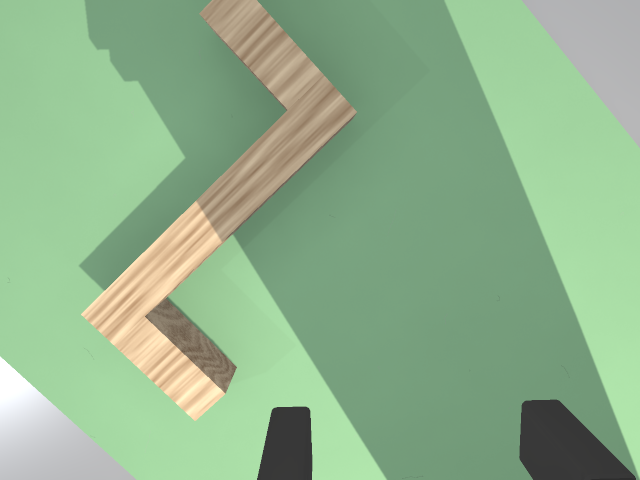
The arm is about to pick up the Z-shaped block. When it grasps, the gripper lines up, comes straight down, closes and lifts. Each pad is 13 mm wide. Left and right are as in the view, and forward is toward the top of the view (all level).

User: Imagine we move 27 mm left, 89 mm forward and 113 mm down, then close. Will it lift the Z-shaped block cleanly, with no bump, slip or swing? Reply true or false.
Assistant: true

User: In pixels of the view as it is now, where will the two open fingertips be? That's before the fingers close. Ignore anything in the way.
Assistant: (259, 111) and (368, 107)

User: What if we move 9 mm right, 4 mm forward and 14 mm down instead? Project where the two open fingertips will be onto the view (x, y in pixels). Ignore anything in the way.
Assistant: (344, 392) and (530, 387)
